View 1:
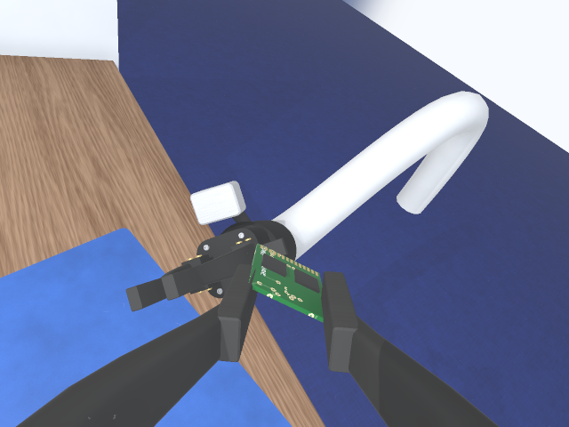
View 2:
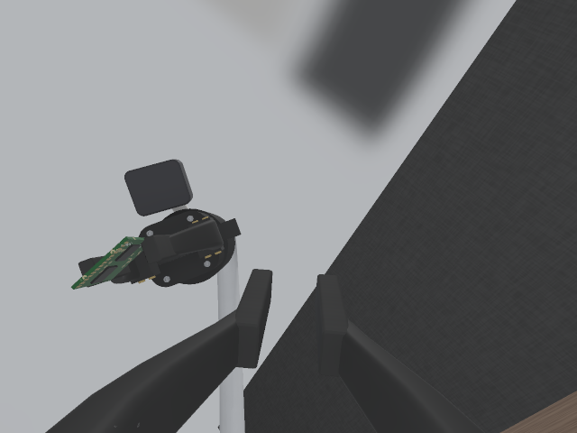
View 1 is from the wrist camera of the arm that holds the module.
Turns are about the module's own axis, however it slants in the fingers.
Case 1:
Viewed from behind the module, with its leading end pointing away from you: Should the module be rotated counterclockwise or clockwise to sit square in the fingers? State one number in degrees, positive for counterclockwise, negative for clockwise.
23.9

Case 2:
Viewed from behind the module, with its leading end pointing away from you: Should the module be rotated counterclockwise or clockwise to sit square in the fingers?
Counterclockwise

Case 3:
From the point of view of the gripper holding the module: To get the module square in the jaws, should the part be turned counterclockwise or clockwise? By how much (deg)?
23.9° counterclockwise

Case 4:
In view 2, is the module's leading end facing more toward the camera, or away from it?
Toward

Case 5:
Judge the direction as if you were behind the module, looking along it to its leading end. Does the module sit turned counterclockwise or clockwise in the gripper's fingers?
Clockwise
